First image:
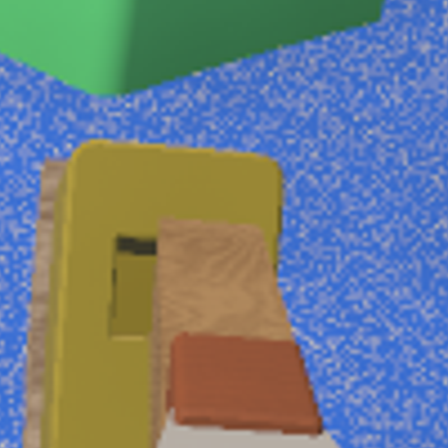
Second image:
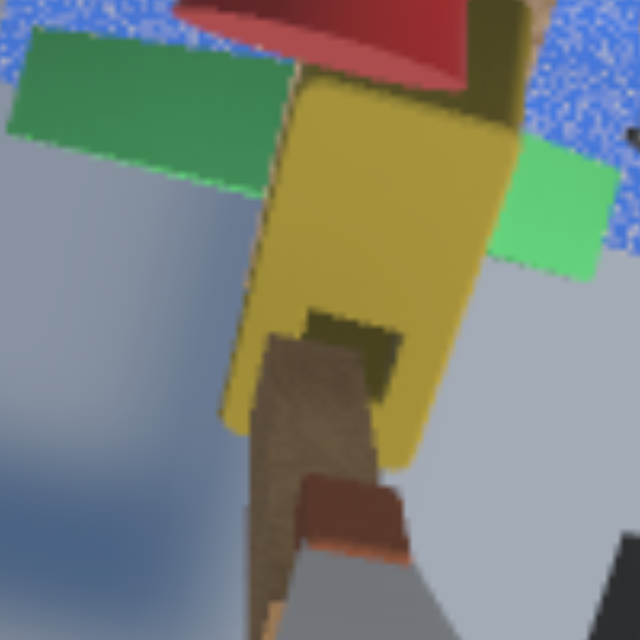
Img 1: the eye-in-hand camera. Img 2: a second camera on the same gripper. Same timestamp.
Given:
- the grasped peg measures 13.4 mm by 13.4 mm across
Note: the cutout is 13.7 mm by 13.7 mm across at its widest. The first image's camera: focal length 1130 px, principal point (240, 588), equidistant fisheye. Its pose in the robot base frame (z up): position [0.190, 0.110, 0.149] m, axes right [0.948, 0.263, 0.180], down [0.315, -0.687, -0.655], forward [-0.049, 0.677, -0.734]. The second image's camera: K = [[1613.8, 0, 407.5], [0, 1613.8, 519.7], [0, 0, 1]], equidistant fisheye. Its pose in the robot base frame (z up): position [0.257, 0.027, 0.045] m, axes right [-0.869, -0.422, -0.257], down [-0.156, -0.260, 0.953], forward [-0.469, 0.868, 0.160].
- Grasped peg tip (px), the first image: (205, 268)
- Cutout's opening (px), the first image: (164, 289)
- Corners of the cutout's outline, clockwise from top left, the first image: (119, 237), (216, 244), (209, 341), (112, 335)
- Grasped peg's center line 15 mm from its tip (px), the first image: (209, 304)
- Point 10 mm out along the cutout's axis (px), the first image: (175, 287)
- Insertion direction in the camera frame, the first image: [-0.21, -0.24, 0.95]
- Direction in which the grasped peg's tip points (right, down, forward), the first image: [-0.07, -0.56, 0.83]
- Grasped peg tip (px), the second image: (304, 384)
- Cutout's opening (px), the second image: (344, 358)
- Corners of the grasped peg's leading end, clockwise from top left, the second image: (268, 332), (360, 350), (339, 435), (249, 418)
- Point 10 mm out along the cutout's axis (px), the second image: (334, 403)
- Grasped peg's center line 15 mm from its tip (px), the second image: (307, 425)
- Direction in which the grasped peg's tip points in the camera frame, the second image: [-0.08, -0.44, 0.89]
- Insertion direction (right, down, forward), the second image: [0.11, -0.70, 0.71]
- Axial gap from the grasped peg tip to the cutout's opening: 4.2 mm
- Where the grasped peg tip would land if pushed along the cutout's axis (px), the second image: (308, 366)
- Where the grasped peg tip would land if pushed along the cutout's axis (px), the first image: (199, 269)

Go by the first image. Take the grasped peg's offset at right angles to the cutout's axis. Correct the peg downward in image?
Yes

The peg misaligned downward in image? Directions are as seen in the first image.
No

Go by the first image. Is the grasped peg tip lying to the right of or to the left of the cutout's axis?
Right

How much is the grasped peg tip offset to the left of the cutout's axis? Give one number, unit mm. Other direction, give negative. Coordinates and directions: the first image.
-4.9

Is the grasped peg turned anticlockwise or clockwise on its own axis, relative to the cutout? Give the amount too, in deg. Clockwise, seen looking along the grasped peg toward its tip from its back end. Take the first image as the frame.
Anticlockwise, 1°

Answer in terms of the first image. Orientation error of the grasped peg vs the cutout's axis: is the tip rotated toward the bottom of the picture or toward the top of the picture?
Up

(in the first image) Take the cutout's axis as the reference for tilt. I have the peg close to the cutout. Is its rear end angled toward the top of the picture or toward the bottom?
Bottom

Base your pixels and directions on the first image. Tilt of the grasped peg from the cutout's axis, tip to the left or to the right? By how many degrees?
Right, 7°

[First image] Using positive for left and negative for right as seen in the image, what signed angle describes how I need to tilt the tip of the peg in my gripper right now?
7°

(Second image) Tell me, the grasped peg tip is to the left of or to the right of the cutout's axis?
Left

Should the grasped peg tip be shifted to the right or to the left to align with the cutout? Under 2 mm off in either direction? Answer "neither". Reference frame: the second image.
Right
